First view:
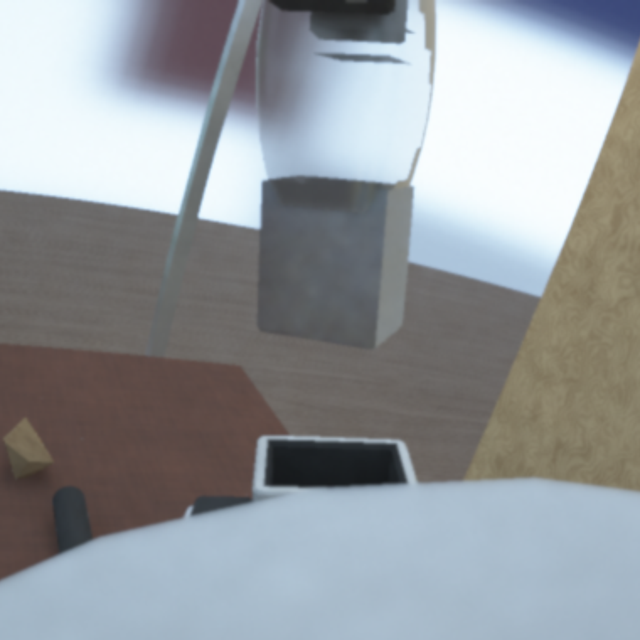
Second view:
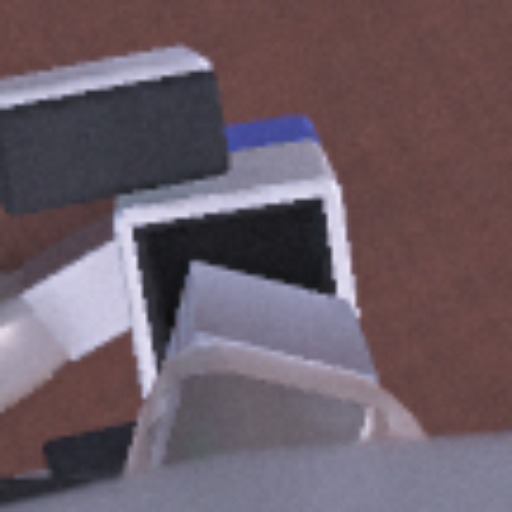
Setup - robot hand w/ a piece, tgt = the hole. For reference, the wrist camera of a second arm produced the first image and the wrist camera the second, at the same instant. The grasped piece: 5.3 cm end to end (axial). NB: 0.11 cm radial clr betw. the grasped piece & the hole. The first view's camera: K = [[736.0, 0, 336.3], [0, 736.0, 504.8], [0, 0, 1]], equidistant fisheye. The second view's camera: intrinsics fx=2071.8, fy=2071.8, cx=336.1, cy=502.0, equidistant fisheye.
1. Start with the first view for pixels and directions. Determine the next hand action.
Roll the piece 23.9 degrees counterclockwise, as seen from its tail end. Shift the piece 1.6 mm right and 1.0 mm away from the camera. Then guide it straight in.
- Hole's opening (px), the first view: [334, 463]
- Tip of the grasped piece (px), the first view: [331, 329]
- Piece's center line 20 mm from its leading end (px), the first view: [340, 179]
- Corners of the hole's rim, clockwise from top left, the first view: [272, 441], [392, 445], [403, 488], [269, 484]
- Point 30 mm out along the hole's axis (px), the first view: [348, 256]
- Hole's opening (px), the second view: [245, 328]
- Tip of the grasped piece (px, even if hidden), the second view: [241, 382]
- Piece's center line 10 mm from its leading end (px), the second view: [247, 425]
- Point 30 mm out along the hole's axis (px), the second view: [264, 446]
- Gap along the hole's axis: 20.1 mm
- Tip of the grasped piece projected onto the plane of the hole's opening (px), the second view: [231, 310]
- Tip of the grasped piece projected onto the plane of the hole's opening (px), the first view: [323, 465]
